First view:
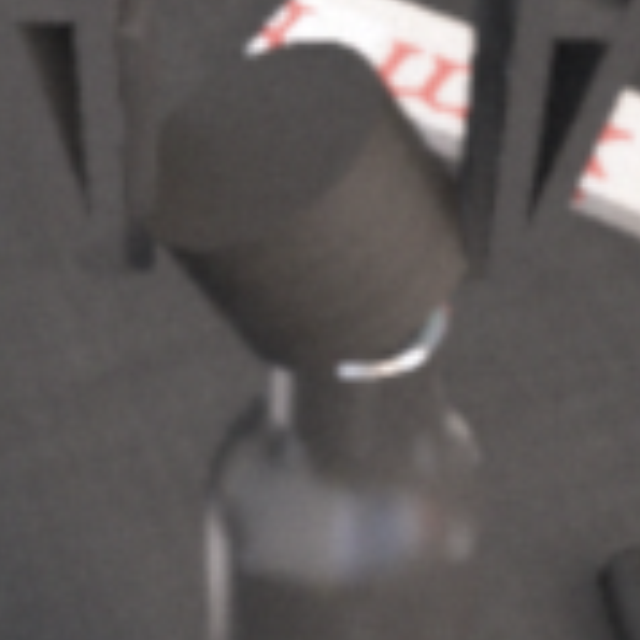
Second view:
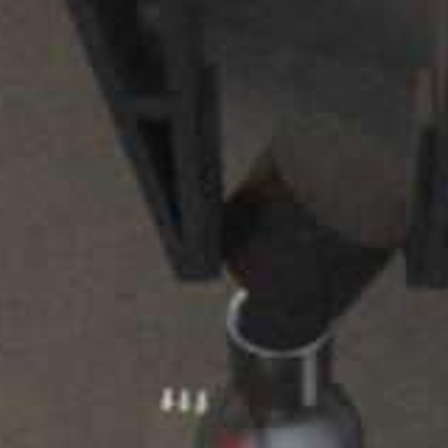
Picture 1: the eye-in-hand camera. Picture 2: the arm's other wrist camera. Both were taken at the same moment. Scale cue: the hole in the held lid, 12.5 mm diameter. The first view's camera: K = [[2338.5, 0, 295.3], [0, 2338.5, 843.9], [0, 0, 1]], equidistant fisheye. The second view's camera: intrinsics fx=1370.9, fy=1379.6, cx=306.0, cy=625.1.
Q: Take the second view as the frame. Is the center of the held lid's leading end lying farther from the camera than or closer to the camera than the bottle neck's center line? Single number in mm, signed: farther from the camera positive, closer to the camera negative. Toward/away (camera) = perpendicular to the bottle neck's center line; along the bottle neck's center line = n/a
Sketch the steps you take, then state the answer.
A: The second view: lower end at (284,261), bottle neck at (280,314)
The first view: lower end at (355,270), bottle neck at (358,303)
Let g be the gap along the axis, d the offset away from the second view's camera, and s the offset to the right in the second view
s ≈ 0.5 mm
In the second view it looks 5.6 mm out along the axis: 0.71 g + 0.7 d = 5.6
In the first view it looks 2.1 mm out along the axis: 0.66 g - 0.75 d - 0.05 s = 2.1
Solving: g = 5.7 mm, d = 2.2 mm
Final answer: +2.2

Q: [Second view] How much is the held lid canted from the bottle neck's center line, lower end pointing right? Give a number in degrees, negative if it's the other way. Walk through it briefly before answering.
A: Lower end at (284,261)
10 mm back along its center line: (332,198)
If it were straight, that would be at (285,185)
The difference has a component of 47.8 px right
At about 9.78 px/mm, that's 47.8 / 9.78 = 4.9 mm
Its rear end leans asin(4.9 / 10) = 29° that way, so its lower end points left
Final answer: -29
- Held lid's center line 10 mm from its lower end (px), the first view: (280,171)
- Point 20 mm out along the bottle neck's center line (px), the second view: (280,165)
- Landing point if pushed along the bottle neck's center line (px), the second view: (284,300)
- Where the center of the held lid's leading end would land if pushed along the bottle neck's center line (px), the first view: (352,327)
